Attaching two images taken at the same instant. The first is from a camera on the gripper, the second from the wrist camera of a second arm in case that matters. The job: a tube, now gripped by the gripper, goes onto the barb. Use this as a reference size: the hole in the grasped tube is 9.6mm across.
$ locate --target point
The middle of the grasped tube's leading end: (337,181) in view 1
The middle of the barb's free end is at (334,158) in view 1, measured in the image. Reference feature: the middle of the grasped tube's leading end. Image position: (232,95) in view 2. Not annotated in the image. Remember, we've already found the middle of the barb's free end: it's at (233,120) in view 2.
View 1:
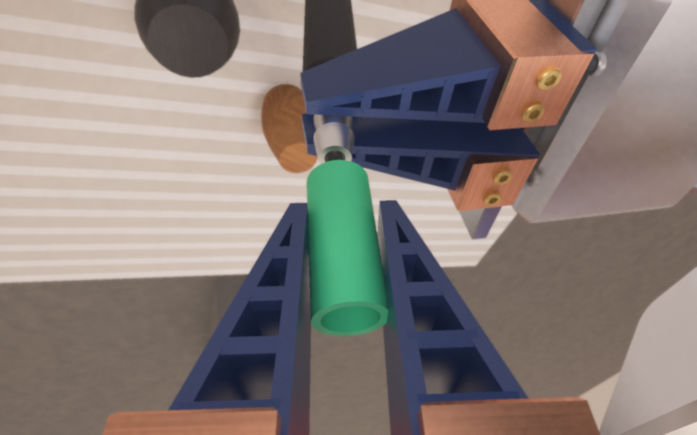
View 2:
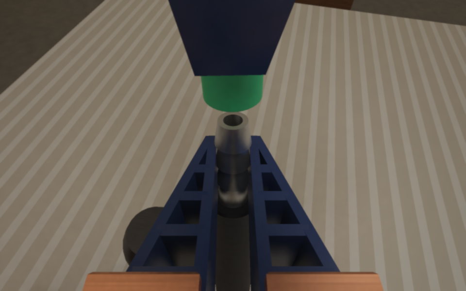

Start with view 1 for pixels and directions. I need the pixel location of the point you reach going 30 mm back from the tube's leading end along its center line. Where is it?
(350,317)
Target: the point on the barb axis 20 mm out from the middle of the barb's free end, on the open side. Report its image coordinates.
(338,231)
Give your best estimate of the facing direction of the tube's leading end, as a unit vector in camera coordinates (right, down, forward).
[-0.09, -0.78, 0.62]
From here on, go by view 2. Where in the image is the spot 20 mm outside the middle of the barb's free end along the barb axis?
(233,32)
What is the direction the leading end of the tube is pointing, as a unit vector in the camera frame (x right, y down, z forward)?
[0.02, 0.72, 0.69]
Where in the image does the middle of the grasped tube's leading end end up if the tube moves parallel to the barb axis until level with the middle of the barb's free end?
(232,121)
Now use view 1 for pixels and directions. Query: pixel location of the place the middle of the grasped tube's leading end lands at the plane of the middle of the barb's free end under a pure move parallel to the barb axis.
(336,158)
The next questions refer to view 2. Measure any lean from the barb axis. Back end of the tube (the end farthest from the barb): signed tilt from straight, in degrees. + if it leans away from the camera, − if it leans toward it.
-2°
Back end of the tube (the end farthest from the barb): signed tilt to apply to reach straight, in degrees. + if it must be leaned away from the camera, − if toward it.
2°
